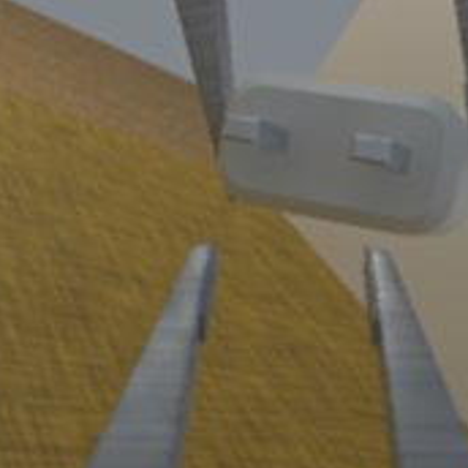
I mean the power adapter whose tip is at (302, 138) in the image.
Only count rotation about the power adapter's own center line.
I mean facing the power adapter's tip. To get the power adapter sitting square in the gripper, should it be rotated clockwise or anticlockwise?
anticlockwise

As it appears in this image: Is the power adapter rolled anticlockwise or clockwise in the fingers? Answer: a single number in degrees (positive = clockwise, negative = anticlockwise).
18

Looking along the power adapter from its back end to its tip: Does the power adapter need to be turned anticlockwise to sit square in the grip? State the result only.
no

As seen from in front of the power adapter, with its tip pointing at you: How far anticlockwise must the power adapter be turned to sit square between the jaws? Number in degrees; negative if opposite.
18
